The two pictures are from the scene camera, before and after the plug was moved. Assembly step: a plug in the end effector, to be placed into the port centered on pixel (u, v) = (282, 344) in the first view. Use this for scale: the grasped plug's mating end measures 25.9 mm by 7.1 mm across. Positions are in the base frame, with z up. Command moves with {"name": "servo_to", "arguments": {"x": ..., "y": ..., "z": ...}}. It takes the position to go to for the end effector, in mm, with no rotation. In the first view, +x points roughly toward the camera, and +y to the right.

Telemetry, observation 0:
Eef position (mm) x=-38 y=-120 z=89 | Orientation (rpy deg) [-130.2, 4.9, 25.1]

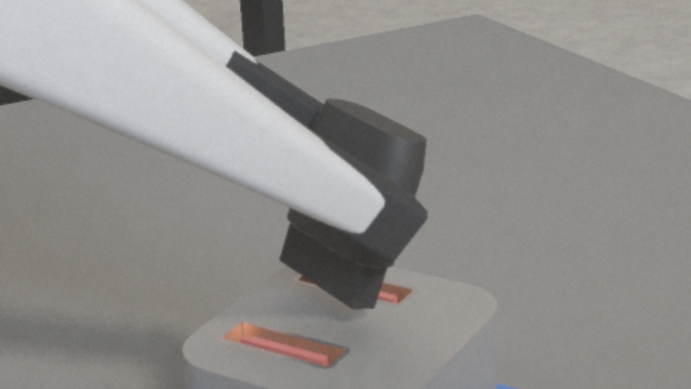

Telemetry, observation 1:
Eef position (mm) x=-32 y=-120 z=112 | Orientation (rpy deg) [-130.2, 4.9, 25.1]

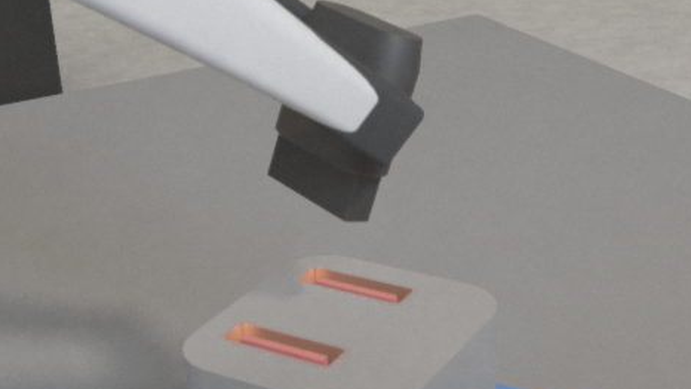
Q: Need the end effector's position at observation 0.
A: x=-38 y=-120 z=89
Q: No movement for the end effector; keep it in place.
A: {"name": "servo_to", "arguments": {"x": -32, "y": -120, "z": 112}}
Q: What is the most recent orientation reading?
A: [-130.2, 4.9, 25.1]
